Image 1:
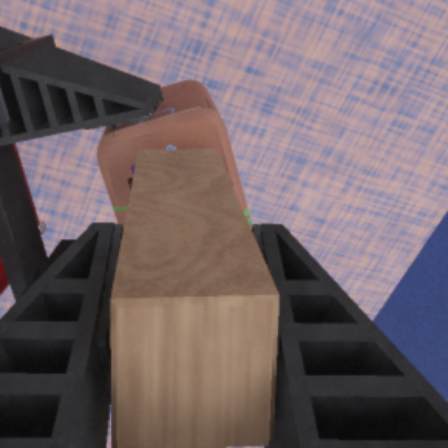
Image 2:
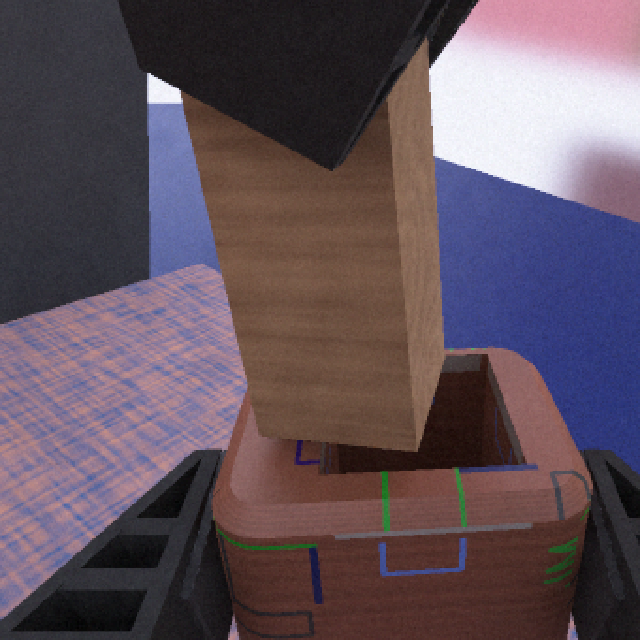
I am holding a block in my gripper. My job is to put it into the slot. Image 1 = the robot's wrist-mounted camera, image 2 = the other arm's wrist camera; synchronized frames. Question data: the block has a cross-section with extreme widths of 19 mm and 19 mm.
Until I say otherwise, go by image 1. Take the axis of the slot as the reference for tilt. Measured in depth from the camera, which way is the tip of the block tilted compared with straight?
Away from the camera
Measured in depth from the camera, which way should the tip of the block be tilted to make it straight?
Toward the camera
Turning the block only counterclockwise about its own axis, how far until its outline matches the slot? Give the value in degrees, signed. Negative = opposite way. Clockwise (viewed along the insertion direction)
16.5
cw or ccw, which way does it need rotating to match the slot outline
ccw
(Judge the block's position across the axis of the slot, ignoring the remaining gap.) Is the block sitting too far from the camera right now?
No
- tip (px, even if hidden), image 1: (177, 185)
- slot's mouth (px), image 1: (185, 207)
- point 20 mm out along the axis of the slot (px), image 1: (190, 250)
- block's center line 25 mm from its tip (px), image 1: (181, 230)
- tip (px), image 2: (360, 398)
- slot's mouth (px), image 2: (415, 405)
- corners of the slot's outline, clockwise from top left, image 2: (330, 360), (487, 353), (527, 464), (318, 475)
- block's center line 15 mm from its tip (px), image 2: (346, 293)
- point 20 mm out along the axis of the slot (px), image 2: (414, 264)
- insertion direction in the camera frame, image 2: [0.01, 0.91, 0.42]
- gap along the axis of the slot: 1.6 mm
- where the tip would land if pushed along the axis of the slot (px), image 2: (361, 408)
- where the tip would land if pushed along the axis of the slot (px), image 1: (177, 182)
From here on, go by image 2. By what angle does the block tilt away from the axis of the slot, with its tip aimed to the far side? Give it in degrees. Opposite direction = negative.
-0.3
